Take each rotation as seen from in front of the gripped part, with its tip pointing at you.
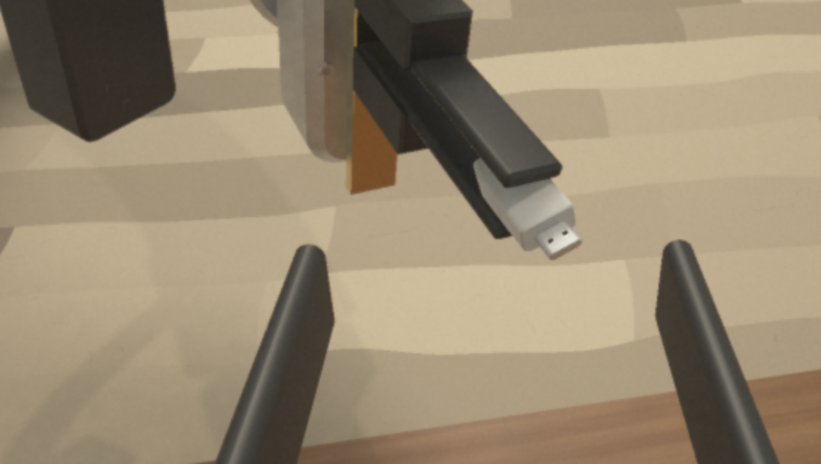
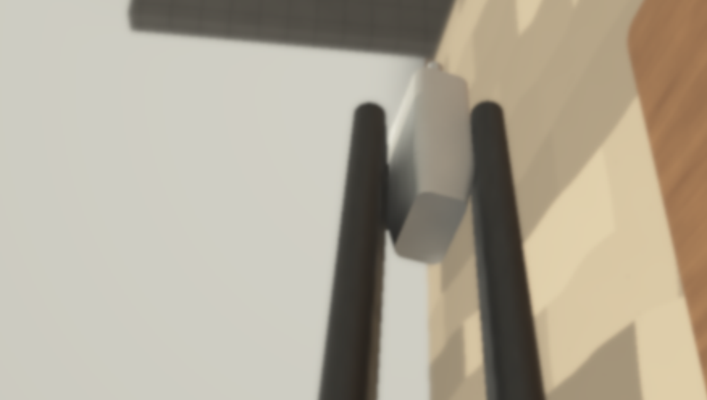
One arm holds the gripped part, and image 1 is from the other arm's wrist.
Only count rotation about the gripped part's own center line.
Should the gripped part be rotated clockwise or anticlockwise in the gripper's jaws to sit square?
clockwise
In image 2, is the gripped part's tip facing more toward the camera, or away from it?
away
